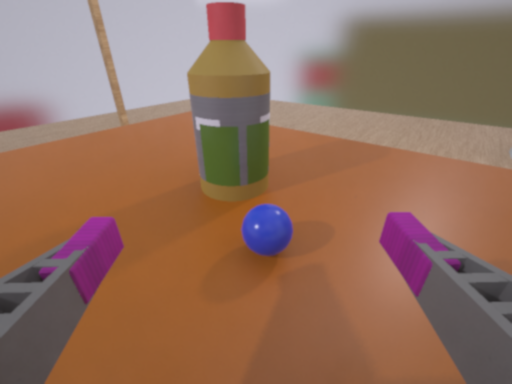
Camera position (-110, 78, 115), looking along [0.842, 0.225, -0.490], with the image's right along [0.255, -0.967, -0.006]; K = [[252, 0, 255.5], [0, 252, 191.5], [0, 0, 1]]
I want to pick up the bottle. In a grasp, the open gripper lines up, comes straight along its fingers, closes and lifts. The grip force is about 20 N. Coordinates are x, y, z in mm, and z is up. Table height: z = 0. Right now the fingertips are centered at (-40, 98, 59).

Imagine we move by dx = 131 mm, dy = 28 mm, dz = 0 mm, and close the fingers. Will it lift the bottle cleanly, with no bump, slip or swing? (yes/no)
no

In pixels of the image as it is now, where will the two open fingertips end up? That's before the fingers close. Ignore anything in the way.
(204, 129) and (319, 128)

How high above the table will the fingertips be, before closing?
59 mm
